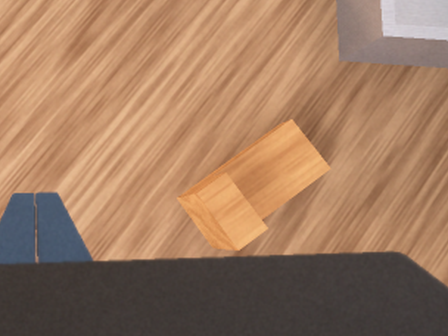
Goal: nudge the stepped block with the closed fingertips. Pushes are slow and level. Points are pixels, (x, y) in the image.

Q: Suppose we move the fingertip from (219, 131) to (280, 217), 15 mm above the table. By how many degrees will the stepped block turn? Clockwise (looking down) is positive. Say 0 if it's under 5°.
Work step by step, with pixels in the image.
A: In the image, it goes mostly down.
The center of mass is at (245, 190).
The push's line passes right of the center of mass.
Pushing down, right of the center of mass, turns it clockwise.
Answer: 59
